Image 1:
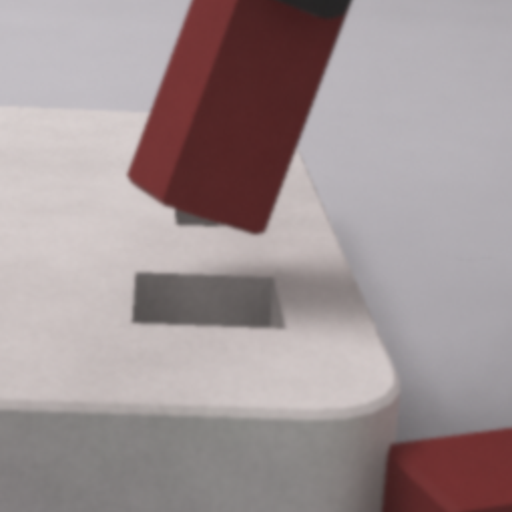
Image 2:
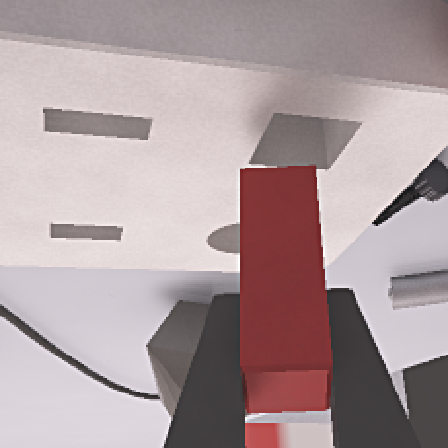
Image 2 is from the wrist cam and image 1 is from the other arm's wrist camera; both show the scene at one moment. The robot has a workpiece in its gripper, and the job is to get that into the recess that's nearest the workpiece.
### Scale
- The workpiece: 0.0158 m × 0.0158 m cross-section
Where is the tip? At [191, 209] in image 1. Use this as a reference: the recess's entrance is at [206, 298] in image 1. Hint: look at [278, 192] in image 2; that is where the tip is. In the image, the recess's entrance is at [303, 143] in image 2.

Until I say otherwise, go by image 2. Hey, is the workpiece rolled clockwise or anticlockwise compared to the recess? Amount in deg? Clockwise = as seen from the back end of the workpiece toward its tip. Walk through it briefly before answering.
Across its tip, its midline runs from [246, 194] to [311, 191]
Matched to the recess, that would run from [247, 186] to [309, 199]
So it's rolled about 18° anticlockwise
So: anticlockwise, 18 deg

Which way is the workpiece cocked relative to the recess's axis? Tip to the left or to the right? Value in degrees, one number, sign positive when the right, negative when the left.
2

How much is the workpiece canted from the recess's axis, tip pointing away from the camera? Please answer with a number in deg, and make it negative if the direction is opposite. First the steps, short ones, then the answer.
If it were straight, the workpiece would be seen about 63° from end-on
It's seen about 43° from end-on
Its back end leans 63 - 43 = 20° nearer to the camera, so its tip points further from the camera
So: 20

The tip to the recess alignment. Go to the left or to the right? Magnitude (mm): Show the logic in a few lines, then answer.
Tip at [278, 192], recess at [303, 143]
Gap along the axis ≈ 10.9 mm
Pushed straight in, it lands at [274, 147]
Its miss has a component of 29.7 px to the left
Scale that way ≈ 4.54 px/mm
Offset = 29.7 / 4.54 = 6.5 mm
So: right, 6.5 mm

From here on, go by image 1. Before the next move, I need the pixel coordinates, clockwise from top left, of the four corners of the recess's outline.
[135, 271], [273, 277], [286, 329], [131, 323]

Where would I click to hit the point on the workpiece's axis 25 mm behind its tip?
[254, 40]

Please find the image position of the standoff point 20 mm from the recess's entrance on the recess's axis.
[214, 156]

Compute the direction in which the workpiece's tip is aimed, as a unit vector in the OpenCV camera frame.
[-0.35, 0.94, 0.03]

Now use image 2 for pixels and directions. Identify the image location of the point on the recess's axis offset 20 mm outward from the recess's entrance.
[313, 228]

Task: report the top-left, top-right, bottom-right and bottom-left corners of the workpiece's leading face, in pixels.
[243, 168], [311, 165], [311, 215], [248, 218]

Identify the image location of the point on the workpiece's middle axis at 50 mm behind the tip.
[287, 388]

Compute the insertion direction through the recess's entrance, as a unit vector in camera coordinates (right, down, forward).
[-0.10, -0.98, 0.20]

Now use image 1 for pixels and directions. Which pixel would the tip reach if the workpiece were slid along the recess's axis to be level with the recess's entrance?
[188, 283]
